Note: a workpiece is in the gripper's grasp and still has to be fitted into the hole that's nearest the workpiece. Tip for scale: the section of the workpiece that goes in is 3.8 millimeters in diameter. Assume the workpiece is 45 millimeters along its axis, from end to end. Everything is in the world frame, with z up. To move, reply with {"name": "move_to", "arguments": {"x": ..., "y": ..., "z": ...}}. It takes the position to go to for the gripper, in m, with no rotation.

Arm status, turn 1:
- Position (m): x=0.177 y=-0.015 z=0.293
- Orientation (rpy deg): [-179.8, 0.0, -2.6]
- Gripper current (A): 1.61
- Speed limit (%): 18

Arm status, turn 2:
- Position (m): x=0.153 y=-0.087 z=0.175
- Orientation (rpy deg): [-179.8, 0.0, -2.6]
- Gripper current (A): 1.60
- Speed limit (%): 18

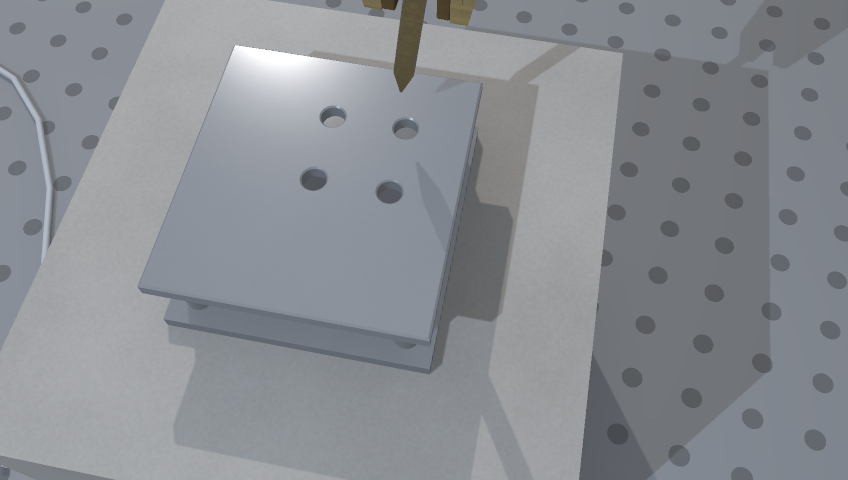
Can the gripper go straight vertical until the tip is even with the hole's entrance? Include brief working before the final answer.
Now at x=0.153 y=-0.087 z=0.175
Move by x=0.000 y=0.000 z=-0.008
x: 0.153 + 0.000 = 0.153
y: -0.087 + 0.000 = -0.087
z: 0.175 - 0.008 = 0.167
=> {"name": "move_to", "arguments": {"x": 0.153, "y": -0.087, "z": 0.167}}

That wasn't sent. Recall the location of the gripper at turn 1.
x=0.177 y=-0.015 z=0.293
